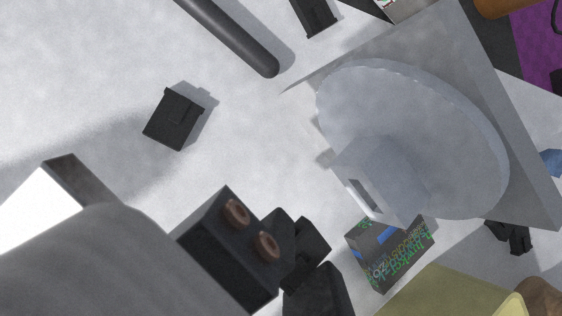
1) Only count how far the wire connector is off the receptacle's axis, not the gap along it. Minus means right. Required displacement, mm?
-4 mm

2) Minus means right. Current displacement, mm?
4 mm

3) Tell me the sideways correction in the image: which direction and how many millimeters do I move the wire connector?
Right, 4 mm

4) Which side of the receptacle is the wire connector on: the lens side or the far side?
the far side

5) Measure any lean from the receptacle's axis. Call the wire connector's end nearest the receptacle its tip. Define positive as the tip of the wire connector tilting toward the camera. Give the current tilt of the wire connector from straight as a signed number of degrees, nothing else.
3.0
